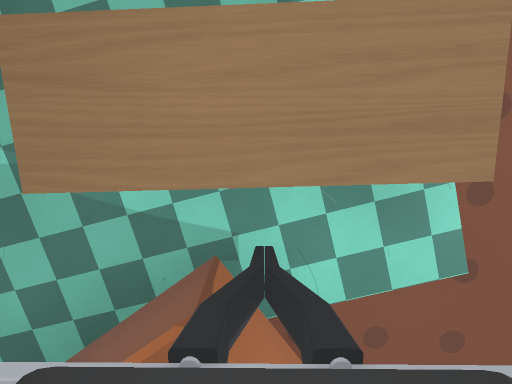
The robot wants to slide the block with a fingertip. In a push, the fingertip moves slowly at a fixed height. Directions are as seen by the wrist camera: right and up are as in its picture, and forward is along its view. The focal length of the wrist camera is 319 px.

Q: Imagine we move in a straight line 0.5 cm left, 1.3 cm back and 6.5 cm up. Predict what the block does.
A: It slides along with almost no turn.

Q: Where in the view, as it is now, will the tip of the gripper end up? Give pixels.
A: (254, 118)

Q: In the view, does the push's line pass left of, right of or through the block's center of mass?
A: Through it
